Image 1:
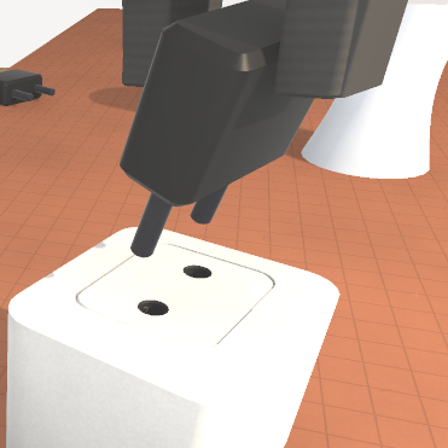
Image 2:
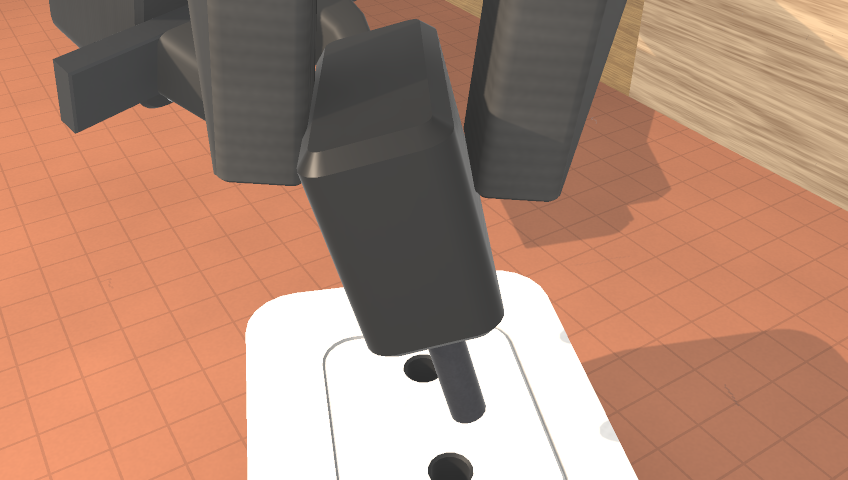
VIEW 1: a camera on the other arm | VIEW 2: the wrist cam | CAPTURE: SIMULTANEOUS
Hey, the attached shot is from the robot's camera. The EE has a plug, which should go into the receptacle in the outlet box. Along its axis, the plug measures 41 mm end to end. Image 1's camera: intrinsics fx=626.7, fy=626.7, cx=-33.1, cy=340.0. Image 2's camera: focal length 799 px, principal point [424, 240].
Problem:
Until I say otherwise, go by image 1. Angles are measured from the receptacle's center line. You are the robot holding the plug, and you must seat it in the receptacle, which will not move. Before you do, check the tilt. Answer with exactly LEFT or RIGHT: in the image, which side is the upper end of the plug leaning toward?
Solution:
RIGHT

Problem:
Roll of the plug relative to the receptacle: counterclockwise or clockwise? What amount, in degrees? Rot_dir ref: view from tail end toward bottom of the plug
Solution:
clockwise, 7.8°

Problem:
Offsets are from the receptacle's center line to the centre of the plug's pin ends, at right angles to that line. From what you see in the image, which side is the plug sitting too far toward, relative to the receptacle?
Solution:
The left

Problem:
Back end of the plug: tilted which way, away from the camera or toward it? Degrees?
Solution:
Toward the camera, 10.4°

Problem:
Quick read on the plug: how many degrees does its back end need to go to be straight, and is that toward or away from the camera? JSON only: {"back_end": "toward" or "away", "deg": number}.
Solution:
{"back_end": "away", "deg": 10.4}
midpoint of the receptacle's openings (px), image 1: [176, 288]
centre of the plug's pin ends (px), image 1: [171, 234]
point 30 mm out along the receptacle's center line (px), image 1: [204, 141]
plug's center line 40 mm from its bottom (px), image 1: [262, 25]
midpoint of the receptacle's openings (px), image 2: [436, 415]
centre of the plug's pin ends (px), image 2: [462, 360]
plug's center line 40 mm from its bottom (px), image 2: [373, 83]
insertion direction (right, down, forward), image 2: [0.00, 0.81, 0.58]
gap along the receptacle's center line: 10.7 mm
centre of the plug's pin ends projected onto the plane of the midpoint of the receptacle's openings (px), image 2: [460, 416]
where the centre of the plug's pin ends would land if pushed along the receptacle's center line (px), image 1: [163, 282]

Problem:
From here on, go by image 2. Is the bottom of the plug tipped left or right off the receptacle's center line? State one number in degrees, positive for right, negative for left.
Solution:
15.2

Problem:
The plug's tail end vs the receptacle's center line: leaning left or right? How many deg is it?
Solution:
left, 15.2°

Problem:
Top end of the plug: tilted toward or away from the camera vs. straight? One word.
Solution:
away

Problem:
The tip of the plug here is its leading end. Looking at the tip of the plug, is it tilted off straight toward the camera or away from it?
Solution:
Toward
